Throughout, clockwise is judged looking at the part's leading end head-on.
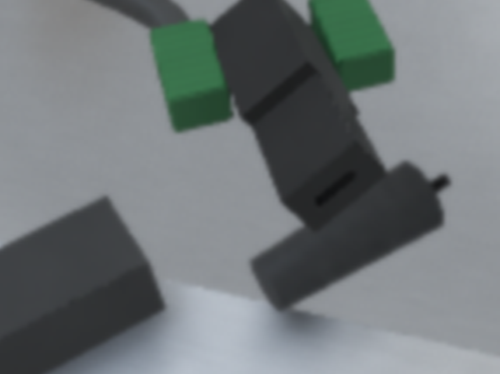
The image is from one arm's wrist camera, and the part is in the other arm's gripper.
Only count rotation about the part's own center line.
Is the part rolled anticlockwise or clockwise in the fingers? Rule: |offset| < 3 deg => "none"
Anticlockwise
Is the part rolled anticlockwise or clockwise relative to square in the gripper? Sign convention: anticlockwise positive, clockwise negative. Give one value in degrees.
31
